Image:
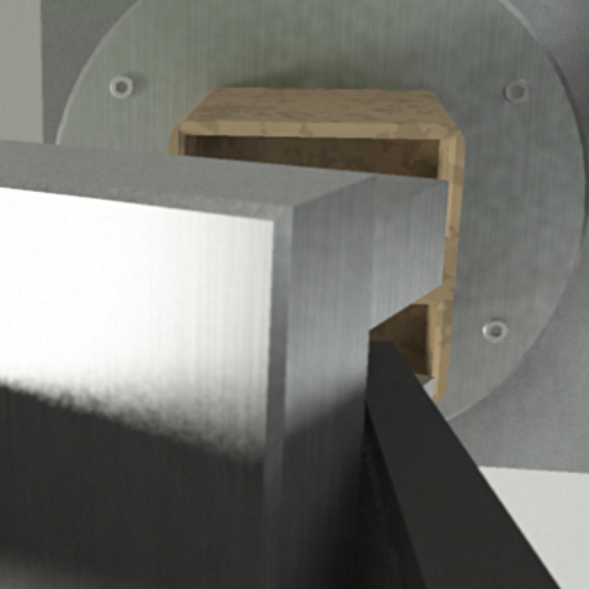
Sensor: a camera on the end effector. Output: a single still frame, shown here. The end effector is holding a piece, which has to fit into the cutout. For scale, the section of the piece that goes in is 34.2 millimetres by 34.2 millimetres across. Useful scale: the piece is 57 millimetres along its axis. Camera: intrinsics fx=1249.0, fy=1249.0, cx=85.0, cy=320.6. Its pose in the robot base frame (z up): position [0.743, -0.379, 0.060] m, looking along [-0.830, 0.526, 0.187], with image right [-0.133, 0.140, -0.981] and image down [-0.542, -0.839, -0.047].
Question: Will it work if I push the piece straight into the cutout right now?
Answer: Not yet. Swing the piece's rear end 23° right, pivoting on its tip. Then guide it straight in.
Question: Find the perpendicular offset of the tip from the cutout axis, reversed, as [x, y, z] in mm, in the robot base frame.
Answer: [-0.2, -0.2, -0.2]
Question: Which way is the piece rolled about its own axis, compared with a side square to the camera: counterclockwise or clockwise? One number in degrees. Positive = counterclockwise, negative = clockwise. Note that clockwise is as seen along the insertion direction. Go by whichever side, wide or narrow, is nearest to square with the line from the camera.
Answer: -34
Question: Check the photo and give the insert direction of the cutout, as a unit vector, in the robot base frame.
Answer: [-0.66, 0.75, 0.00]
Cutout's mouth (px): [308, 265]
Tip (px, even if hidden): [302, 306]
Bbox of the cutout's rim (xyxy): [180, 135, 447, 392]
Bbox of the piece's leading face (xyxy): [186, 165, 439, 455]
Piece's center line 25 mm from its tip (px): [200, 360]
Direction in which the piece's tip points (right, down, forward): [0.56, -0.24, 0.79]
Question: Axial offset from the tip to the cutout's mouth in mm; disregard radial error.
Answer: Can't tell exactly from nearly end-on: roughly 11 to 29 mm. A side view would help.
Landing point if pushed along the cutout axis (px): [307, 263]
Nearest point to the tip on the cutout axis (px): [304, 309]
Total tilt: 23°
